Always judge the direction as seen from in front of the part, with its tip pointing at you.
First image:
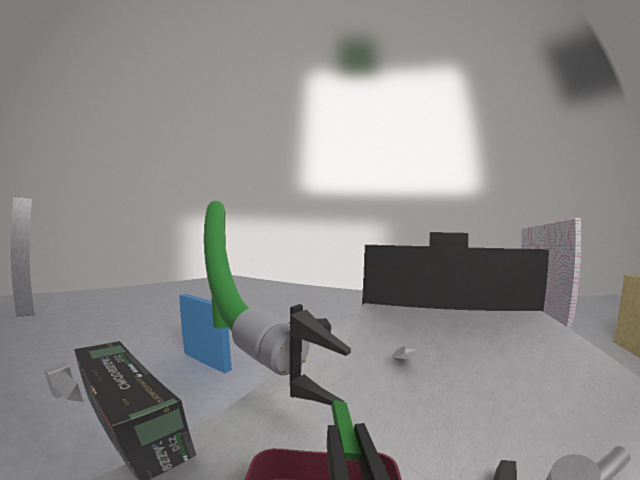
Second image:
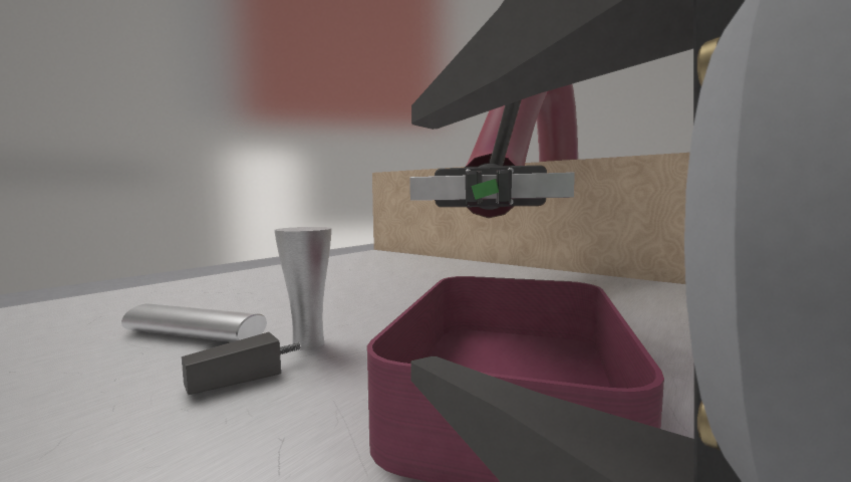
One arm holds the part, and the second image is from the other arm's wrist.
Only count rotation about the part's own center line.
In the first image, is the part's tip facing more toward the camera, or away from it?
away
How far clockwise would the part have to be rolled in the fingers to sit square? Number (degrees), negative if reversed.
16.0
